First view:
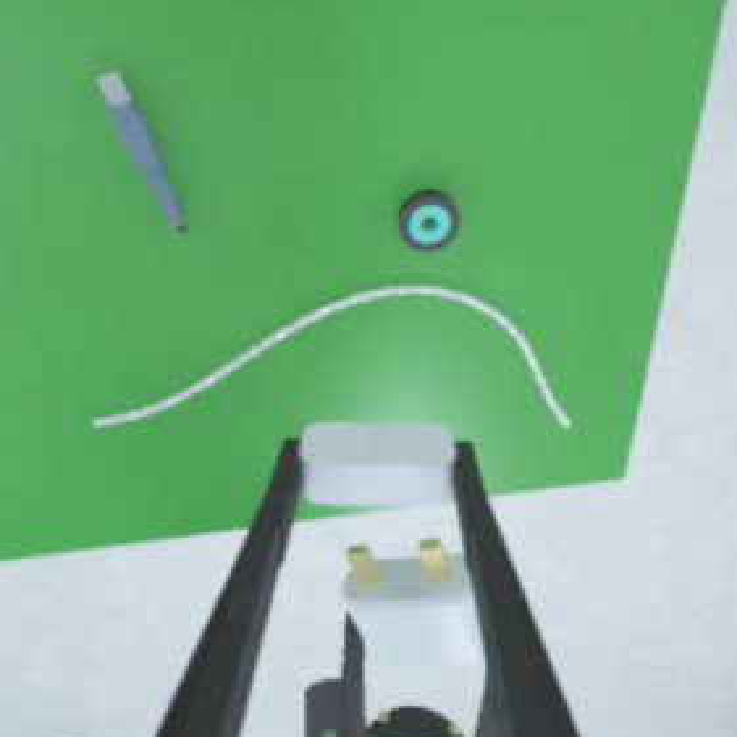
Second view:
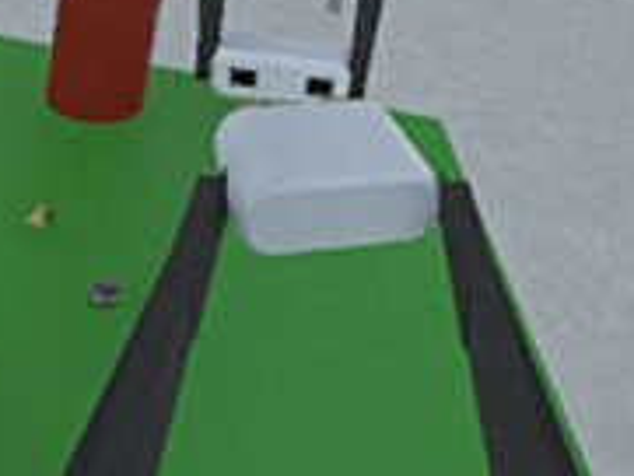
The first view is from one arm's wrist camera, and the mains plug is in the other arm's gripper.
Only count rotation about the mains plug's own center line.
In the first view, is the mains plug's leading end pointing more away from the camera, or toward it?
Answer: toward
